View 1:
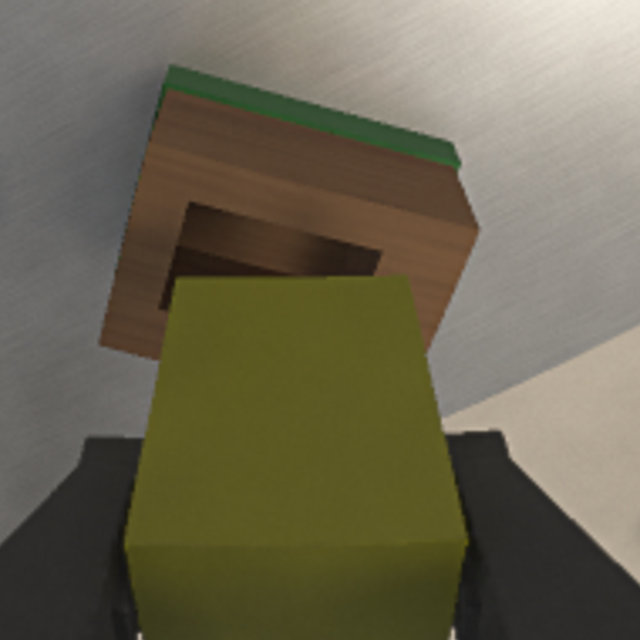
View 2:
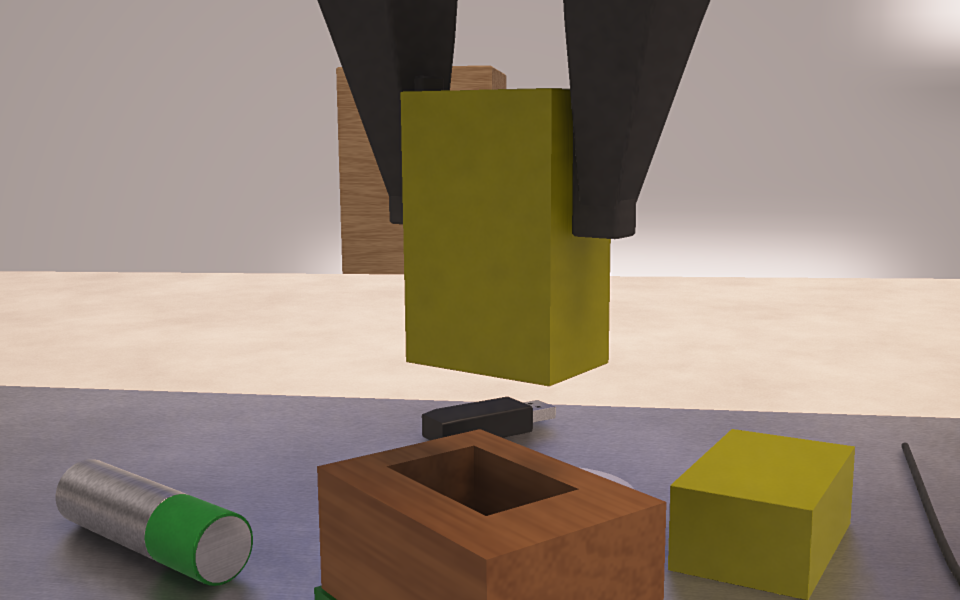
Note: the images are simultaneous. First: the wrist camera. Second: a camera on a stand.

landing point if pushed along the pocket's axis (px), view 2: [506, 476]
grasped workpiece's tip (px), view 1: [292, 339]
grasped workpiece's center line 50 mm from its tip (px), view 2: [506, 114]
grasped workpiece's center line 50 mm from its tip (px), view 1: [295, 583]
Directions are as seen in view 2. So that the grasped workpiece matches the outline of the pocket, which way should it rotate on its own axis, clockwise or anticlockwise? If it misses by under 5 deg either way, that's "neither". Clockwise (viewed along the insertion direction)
clockwise
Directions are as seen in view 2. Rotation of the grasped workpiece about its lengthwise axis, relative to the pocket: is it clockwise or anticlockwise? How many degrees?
anticlockwise, 17 deg
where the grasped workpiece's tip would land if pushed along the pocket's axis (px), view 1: [291, 262]
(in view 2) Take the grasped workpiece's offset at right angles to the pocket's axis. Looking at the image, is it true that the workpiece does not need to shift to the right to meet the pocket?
Yes
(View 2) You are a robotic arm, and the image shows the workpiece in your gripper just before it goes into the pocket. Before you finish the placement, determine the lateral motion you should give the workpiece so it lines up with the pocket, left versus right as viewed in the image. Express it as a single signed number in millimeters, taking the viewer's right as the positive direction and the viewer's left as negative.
-6 mm
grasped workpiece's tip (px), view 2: [506, 362]
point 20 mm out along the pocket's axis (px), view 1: [266, 344]
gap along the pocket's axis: 24 mm
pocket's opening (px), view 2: [479, 477]
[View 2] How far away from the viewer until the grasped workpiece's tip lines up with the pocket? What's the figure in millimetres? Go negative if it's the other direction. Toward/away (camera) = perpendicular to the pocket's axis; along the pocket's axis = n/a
-1
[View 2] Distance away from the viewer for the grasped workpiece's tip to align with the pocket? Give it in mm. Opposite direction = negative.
-1
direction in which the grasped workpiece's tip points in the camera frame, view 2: [0.01, 0.98, 0.18]
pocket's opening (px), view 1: [268, 282]
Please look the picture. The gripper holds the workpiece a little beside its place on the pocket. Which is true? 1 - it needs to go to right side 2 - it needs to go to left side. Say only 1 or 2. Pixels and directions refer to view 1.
2
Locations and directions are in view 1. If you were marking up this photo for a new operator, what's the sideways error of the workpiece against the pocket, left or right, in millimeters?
Right, 4 mm
